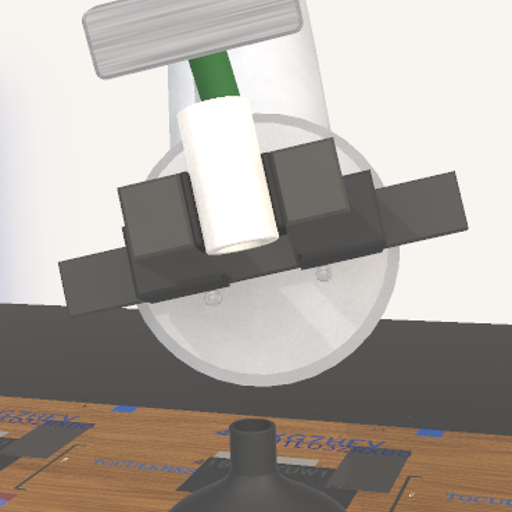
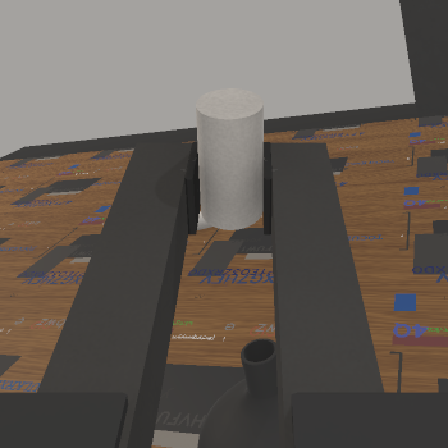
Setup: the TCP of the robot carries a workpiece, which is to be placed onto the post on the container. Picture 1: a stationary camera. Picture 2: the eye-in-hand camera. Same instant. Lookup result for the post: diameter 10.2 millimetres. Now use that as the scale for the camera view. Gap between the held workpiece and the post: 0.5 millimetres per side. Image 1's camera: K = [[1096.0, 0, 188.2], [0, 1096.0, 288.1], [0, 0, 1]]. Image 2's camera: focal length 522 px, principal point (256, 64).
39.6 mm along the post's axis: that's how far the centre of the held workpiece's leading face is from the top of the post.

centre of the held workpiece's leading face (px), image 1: (243, 246)
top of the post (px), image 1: (252, 425)
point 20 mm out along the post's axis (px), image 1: (249, 336)
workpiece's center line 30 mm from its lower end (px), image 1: (213, 110)
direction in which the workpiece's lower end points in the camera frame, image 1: [0.21, 0.97, -0.09]
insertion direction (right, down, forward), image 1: [0.05, 0.98, 0.20]
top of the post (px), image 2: (259, 350)
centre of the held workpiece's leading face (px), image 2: (232, 209)
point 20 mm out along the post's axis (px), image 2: (244, 280)
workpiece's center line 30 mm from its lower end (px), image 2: (229, 104)
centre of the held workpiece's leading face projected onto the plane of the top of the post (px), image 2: (261, 351)
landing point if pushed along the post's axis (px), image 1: (249, 424)

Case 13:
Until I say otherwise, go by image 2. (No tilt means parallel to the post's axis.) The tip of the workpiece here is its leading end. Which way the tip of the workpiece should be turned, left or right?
It should be turned to the right.

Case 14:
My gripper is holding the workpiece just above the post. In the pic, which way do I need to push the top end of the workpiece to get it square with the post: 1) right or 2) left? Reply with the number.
2

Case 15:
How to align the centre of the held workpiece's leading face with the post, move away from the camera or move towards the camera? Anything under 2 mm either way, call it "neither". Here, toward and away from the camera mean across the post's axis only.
neither

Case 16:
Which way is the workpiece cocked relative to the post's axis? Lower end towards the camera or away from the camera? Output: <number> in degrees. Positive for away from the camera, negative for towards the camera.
+17

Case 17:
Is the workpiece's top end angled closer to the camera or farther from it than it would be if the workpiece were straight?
It's angled closer to the camera.

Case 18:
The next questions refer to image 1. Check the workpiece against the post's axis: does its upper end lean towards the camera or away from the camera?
away

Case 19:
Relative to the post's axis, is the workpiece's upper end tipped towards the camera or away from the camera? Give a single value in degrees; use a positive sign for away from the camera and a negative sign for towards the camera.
+16
